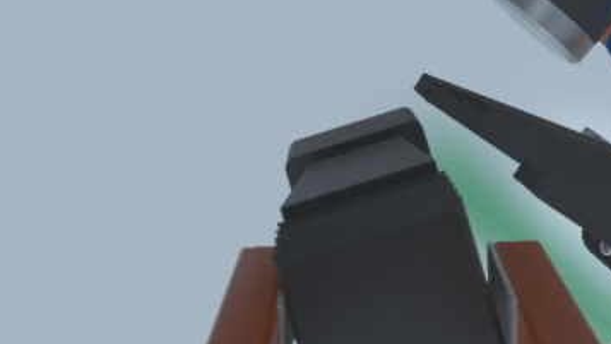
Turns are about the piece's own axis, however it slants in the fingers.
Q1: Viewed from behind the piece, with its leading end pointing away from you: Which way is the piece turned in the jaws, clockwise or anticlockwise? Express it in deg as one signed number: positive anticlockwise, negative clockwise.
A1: 16
